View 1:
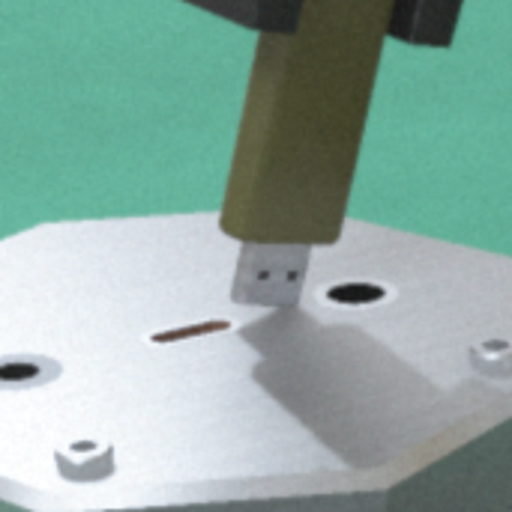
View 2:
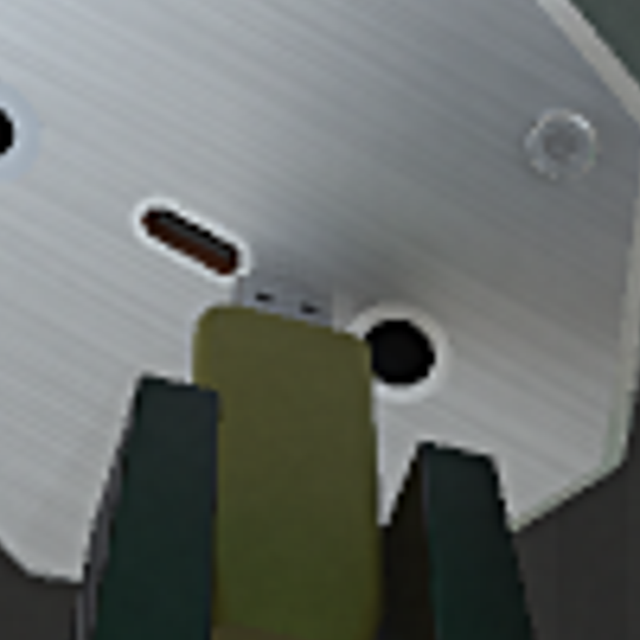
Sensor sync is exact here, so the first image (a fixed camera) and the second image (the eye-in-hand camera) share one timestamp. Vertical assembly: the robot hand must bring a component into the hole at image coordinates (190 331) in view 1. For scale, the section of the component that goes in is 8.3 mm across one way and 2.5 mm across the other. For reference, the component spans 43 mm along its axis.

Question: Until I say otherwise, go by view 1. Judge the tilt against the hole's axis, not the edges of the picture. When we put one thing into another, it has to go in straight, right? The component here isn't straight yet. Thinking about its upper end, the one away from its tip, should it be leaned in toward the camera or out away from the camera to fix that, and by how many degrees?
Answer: In toward the camera, 6 degrees.
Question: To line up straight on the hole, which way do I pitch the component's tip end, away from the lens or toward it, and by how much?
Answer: Away from the lens, 6°
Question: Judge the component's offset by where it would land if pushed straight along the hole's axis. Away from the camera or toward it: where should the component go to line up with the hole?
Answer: Toward it
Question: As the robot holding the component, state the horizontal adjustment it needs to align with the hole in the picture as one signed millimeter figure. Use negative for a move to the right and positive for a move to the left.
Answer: +7 mm
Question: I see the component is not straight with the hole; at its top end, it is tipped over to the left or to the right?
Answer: It is tipped to the right.
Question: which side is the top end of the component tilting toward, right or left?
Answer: right
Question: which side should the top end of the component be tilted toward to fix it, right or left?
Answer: left
